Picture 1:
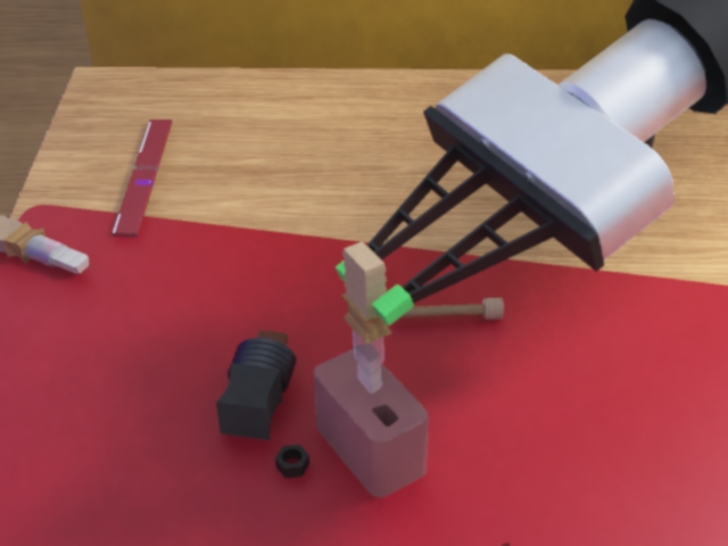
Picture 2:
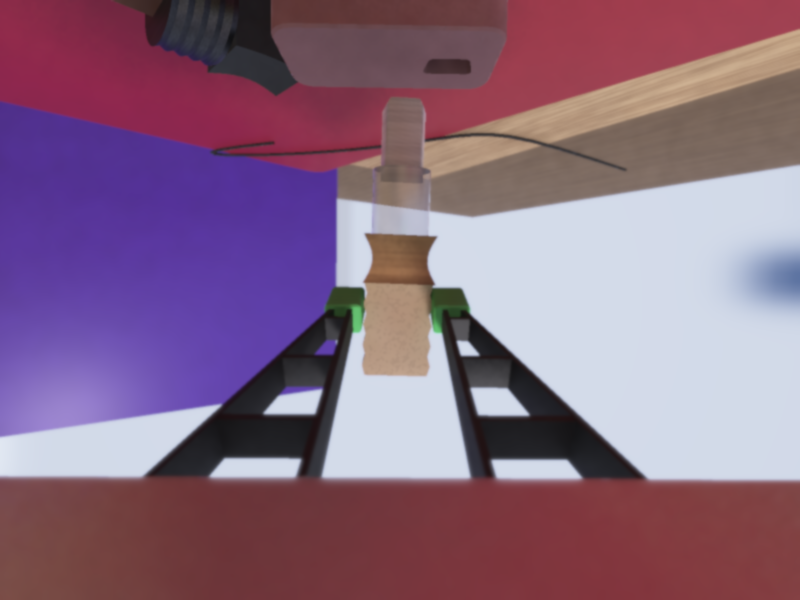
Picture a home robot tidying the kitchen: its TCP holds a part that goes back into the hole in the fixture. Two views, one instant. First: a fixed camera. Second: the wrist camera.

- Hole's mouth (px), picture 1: (385, 414)
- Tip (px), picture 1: (370, 385)
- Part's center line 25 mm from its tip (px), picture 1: (368, 350)
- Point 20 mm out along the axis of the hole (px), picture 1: (385, 387)
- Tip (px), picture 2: (405, 101)
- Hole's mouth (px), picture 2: (448, 66)
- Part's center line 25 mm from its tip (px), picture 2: (402, 182)
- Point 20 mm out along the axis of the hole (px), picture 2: (446, 132)
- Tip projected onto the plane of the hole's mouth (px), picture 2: (405, 66)
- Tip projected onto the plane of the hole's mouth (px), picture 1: (370, 399)

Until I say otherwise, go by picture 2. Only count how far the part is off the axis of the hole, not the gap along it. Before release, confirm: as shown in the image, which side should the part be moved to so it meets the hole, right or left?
Right

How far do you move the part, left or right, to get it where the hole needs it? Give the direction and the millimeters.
13.3 mm right

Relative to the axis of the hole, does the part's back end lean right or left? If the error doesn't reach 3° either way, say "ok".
ok
